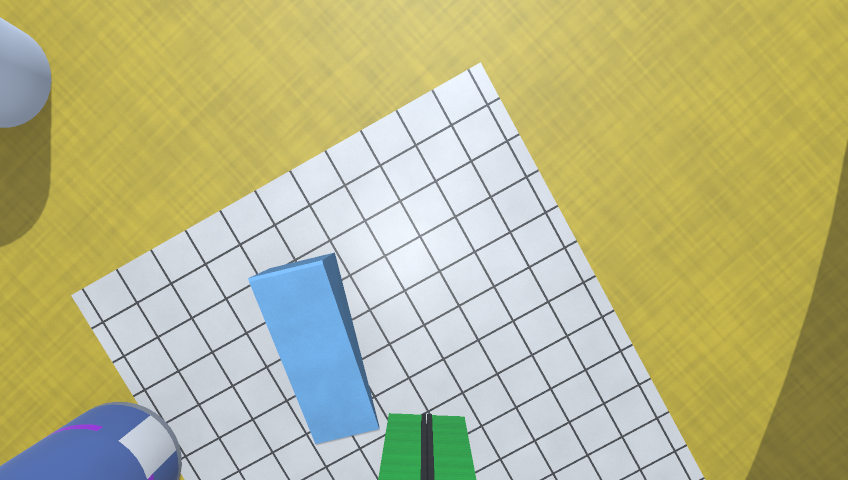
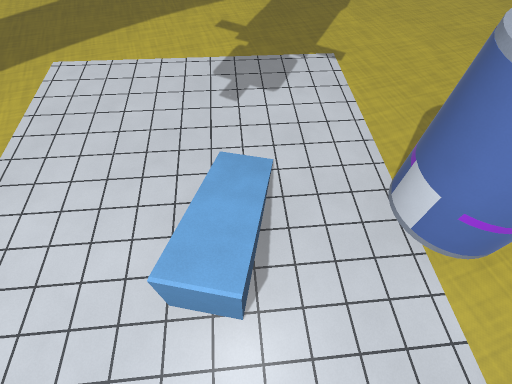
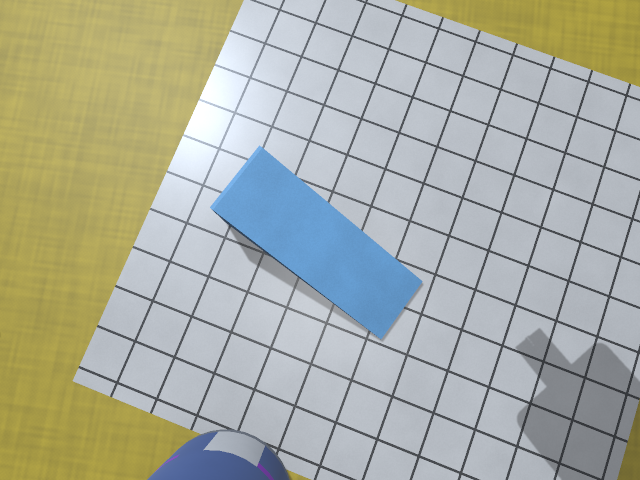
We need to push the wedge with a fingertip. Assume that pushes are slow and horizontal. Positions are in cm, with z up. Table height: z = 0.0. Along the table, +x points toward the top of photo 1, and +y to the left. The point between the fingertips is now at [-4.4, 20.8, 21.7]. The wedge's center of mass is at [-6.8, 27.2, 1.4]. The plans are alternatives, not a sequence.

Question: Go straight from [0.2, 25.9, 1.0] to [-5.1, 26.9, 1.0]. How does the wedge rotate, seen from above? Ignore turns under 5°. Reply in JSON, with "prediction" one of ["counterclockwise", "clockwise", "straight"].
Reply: {"prediction": "straight"}

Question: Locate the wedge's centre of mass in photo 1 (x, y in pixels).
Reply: [314, 328]

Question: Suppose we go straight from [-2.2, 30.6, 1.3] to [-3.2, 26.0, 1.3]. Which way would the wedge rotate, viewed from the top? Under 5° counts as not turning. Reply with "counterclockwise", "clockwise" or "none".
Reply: clockwise

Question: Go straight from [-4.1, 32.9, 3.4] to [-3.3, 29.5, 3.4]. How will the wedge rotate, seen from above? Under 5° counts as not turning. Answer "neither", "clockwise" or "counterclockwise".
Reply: clockwise

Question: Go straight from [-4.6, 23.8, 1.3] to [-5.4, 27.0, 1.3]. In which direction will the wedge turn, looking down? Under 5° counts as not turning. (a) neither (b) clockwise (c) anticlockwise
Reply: c
